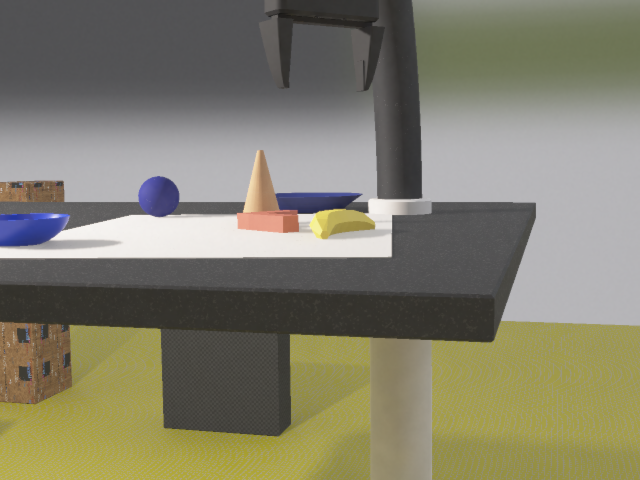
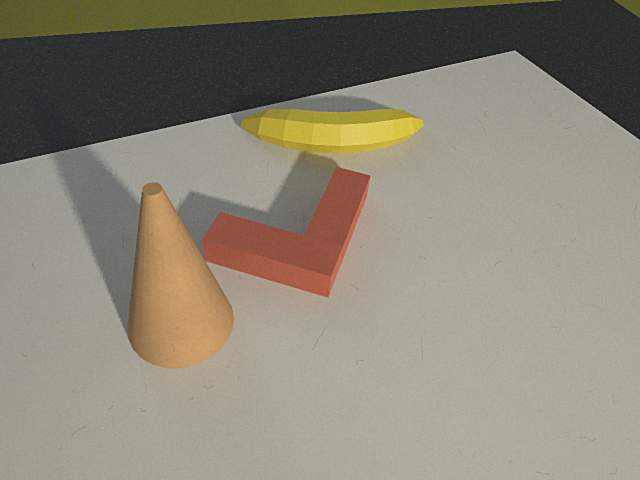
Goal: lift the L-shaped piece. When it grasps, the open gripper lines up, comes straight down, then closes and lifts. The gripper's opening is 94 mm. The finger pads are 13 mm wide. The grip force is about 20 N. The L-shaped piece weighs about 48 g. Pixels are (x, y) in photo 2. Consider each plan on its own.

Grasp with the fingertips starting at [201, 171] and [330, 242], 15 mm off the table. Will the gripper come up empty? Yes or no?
Yes

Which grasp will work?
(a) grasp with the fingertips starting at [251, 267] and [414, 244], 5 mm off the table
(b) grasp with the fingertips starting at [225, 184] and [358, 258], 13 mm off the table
(b)

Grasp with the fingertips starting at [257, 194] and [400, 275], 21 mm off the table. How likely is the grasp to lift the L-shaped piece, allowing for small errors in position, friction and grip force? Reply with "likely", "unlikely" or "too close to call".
unlikely

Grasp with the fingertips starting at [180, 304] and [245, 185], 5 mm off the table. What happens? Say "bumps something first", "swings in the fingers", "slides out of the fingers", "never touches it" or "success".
bumps something first
